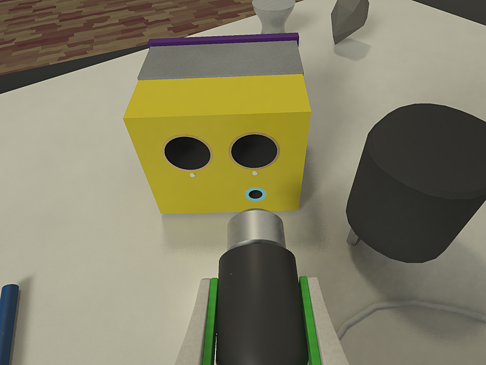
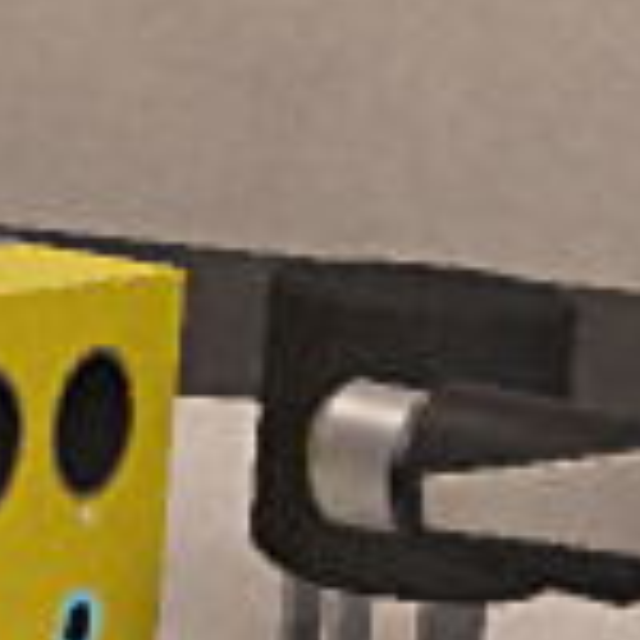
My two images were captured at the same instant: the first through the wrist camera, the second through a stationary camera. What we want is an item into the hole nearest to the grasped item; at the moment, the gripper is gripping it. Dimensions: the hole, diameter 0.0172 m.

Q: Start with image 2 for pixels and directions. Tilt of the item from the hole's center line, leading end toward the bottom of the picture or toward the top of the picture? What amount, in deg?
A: up, 1 degree

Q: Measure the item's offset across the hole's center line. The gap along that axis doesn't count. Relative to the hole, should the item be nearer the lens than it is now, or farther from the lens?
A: Farther

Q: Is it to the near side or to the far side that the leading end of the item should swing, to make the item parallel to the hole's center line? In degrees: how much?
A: far side, 2 degrees
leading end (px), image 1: (254, 219)
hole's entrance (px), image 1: (254, 151)
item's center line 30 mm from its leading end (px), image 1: (260, 324)
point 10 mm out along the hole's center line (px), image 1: (254, 171)
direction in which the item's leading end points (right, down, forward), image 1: [-0.03, -0.76, 0.65]
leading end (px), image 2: (329, 447)
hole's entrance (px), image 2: (92, 423)
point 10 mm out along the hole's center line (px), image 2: (164, 437)
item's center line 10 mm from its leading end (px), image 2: (408, 464)
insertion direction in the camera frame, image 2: [-0.78, -0.08, 0.62]
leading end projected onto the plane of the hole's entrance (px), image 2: (92, 402)
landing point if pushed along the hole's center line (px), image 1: (253, 146)

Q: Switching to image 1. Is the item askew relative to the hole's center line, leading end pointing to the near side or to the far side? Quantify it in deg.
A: near side, 2 degrees
